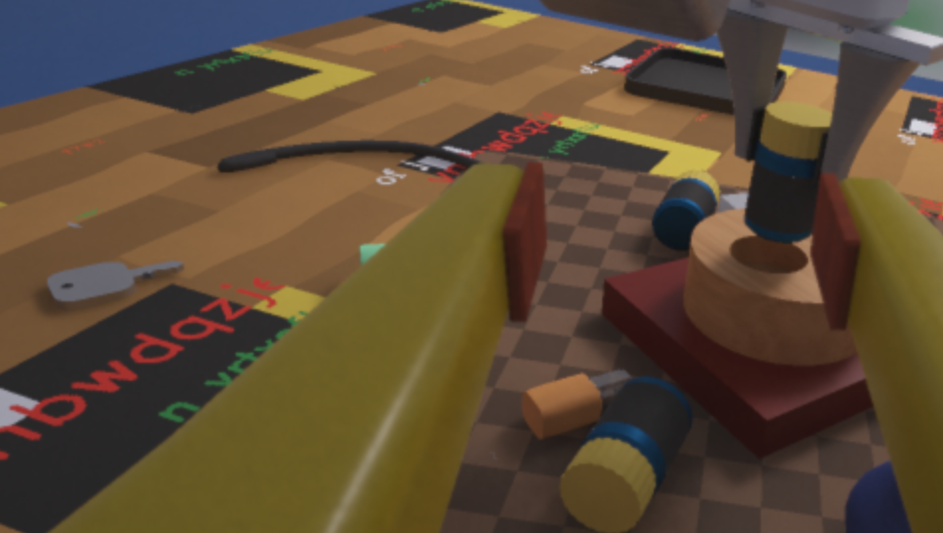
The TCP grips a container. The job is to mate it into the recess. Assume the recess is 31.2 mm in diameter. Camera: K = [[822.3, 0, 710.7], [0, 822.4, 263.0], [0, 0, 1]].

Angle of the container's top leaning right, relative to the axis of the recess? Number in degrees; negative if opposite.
1
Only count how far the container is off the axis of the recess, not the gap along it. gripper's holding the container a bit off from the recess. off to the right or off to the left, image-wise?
to the right
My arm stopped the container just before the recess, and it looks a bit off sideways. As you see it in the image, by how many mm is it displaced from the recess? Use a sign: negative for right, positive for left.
-1.5 mm
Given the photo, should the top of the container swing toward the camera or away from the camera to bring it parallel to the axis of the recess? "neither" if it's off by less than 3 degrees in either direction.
neither
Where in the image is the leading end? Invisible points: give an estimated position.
[777, 228]
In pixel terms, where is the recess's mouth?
[768, 254]
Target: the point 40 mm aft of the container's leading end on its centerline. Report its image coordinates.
[798, 131]
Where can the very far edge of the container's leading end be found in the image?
[779, 216]
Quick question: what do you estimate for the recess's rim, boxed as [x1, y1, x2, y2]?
[729, 235, 807, 273]
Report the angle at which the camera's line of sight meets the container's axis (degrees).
64 degrees
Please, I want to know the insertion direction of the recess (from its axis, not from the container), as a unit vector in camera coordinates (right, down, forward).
[-0.13, 0.87, 0.47]
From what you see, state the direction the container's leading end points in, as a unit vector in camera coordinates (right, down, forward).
[-0.15, 0.86, 0.48]
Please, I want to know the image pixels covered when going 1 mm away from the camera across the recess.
1.2
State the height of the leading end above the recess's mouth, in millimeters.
11.2 mm
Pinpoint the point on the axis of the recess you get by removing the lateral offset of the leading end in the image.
[773, 228]
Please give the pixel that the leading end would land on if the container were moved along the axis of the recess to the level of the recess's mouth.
[772, 254]
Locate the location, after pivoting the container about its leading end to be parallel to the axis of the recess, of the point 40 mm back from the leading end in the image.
[795, 130]
